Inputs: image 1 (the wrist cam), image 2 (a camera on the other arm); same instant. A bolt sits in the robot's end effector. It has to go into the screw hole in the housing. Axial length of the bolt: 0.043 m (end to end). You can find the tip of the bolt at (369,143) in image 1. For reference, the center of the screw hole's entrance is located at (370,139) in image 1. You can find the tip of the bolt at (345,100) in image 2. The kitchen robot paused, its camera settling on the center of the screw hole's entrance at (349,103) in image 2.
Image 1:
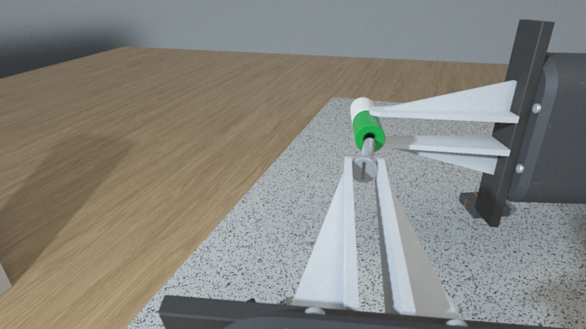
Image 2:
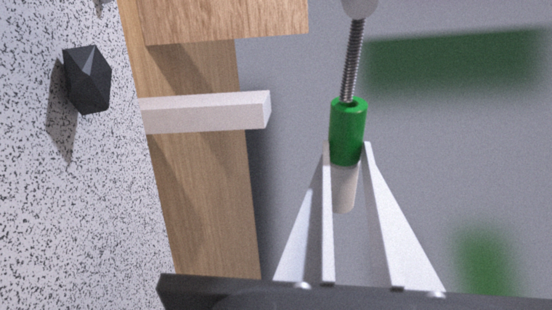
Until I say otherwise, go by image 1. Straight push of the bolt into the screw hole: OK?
No. Swing the bolt's tail end 7° to the right and 7° away from the viewer, pivoting on its tip. Move the bolt 0.6 mm to the right and 1.7 mm toward the viewer. Then slide it straight in.
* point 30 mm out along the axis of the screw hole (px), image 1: (375,161)
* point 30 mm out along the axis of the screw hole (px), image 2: (356,32)
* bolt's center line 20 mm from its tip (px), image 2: (353,53)
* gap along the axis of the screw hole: 1.2 mm
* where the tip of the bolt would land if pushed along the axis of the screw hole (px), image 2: (344,103)
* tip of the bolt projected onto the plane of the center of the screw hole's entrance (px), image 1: (369,142)
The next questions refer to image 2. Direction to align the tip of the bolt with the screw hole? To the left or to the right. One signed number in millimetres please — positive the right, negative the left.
1.8
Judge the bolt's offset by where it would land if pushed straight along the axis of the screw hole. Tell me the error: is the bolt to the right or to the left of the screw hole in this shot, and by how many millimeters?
To the left, 1.8 millimeters
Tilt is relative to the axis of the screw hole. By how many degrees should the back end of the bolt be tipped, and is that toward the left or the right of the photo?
3°, toward the left.
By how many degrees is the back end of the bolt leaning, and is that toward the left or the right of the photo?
3°, toward the right.
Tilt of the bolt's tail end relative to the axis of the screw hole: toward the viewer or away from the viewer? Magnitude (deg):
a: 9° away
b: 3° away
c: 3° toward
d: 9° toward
a
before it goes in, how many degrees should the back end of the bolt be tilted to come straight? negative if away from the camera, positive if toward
+9°
